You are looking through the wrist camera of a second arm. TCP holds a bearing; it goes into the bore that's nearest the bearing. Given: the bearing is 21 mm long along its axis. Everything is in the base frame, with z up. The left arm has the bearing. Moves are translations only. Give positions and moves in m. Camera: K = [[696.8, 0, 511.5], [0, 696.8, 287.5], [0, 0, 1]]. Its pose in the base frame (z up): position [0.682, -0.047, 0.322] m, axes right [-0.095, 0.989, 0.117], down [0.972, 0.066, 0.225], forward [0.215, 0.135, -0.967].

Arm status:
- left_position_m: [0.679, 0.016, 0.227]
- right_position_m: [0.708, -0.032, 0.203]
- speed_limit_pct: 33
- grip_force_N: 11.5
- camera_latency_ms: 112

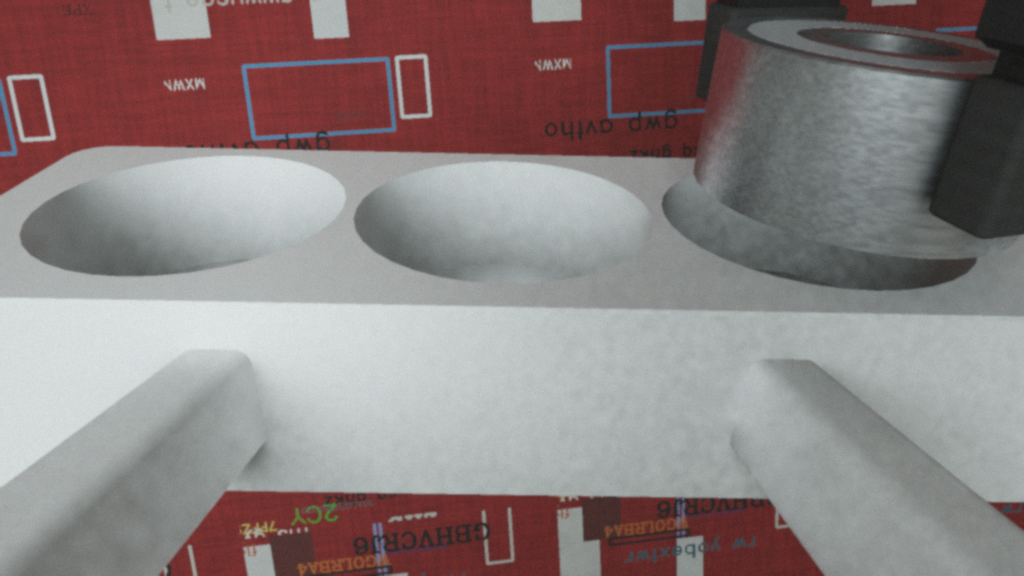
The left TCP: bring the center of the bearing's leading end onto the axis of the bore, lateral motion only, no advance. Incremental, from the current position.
[0.000, -0.003, -0.003]
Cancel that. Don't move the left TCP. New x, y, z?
[0.679, 0.016, 0.227]
